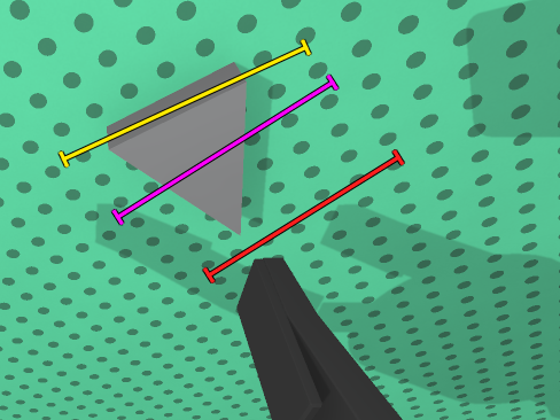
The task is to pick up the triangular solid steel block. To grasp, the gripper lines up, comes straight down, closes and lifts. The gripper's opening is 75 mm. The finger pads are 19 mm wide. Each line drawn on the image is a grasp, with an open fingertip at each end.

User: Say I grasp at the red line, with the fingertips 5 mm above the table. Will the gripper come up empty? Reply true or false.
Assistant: true
